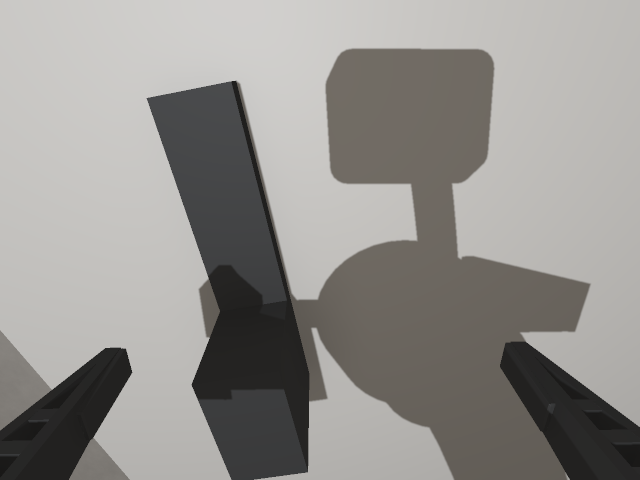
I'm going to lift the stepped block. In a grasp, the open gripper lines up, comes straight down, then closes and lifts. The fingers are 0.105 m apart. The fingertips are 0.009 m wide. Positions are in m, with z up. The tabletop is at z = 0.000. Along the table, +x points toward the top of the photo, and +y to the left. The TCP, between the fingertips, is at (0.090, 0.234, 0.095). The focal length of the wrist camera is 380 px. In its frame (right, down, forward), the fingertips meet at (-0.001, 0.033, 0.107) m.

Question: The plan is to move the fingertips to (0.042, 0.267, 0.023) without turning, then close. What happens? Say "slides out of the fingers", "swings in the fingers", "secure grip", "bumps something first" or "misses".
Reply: secure grip

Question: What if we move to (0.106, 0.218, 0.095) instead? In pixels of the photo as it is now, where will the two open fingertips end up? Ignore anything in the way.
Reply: (178, 310) and (573, 304)

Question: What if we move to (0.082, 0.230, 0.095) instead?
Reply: (148, 382) and (508, 376)

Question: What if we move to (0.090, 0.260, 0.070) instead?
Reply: (83, 310) and (392, 306)

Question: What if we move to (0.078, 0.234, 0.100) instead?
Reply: (130, 407) and (501, 400)

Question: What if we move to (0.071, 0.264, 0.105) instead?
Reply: (17, 443) and (398, 436)

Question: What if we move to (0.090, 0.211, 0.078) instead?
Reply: (224, 322) and (547, 317)

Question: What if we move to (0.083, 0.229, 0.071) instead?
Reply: (178, 329) and (481, 324)

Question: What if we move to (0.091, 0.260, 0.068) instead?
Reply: (86, 304) and (392, 299)
